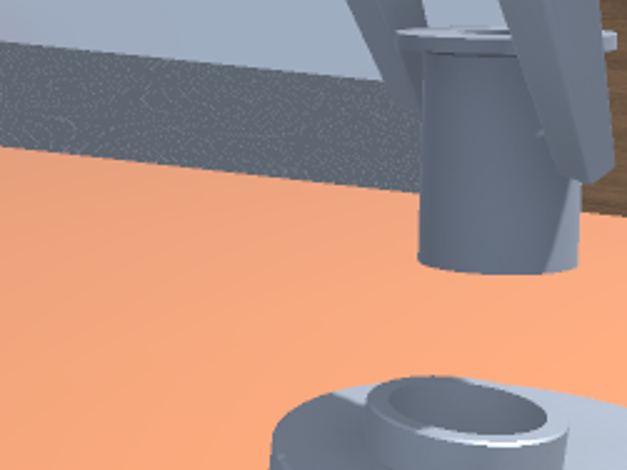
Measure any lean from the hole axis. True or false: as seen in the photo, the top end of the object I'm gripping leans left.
True
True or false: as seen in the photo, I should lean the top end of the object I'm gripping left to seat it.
False
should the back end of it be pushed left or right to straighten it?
right
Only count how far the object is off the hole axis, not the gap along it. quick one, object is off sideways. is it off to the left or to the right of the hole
to the right
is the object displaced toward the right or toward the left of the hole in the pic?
toward the right
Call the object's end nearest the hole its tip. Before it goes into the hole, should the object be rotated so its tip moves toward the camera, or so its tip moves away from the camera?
It should be rotated so its tip moves away from the camera.
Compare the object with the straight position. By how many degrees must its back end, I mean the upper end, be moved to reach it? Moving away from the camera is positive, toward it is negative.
-5°
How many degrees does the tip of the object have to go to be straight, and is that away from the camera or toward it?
5°, away from the camera
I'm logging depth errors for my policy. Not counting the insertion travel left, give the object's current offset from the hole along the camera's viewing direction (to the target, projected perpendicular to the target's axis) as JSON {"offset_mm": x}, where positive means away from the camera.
{"offset_mm": 4.4}
